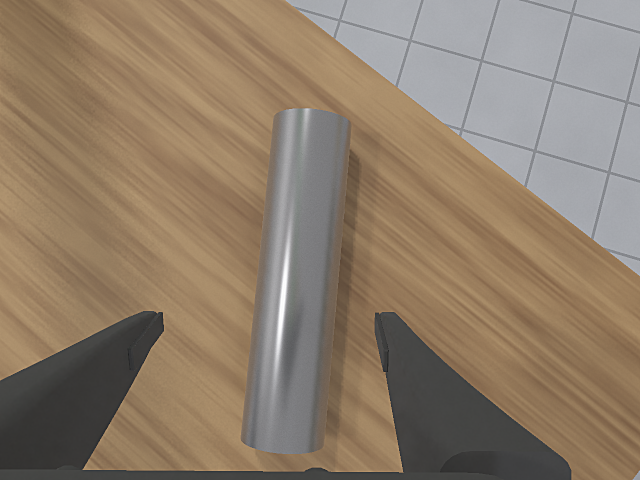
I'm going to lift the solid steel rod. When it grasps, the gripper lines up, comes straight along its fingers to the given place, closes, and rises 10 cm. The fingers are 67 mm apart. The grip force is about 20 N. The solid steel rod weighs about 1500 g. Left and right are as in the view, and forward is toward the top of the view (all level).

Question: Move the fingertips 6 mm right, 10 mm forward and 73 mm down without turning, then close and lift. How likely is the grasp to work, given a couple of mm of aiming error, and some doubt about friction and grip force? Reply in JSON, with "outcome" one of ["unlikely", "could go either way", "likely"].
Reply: {"outcome": "unlikely"}
